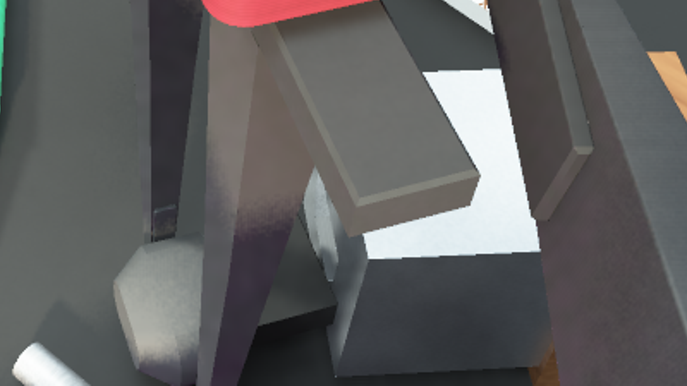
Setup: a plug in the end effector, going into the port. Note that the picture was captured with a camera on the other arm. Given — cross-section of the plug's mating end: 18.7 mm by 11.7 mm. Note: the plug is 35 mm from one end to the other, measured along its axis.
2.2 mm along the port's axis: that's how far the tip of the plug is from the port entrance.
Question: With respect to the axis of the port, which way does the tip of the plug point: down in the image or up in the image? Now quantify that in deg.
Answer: 11° up
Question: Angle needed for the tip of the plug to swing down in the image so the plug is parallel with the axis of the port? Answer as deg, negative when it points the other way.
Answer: +11
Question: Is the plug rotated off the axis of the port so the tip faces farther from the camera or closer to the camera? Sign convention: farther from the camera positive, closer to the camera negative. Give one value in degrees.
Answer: +6
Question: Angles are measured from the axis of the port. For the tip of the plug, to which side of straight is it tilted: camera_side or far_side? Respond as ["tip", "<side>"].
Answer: ["tip", "far_side"]
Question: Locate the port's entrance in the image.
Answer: [324, 230]
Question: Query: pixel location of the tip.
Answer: [314, 274]
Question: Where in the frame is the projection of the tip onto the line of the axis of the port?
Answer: [312, 230]
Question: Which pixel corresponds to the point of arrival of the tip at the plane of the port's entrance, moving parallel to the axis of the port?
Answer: [326, 273]
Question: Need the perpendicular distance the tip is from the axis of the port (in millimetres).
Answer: 7.8
